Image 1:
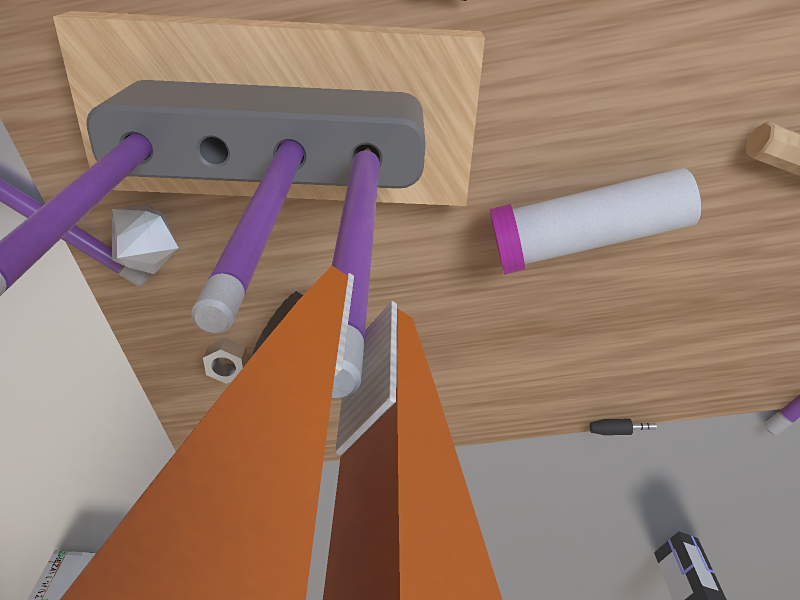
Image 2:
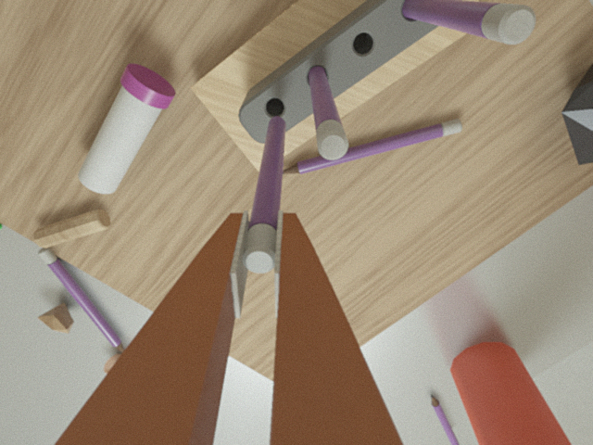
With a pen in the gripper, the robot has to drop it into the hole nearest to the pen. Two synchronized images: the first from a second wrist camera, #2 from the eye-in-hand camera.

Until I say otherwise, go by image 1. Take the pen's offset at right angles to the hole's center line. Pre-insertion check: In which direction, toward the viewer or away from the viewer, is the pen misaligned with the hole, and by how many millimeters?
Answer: Toward the viewer, 4.1 mm

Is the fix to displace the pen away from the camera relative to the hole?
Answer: Yes
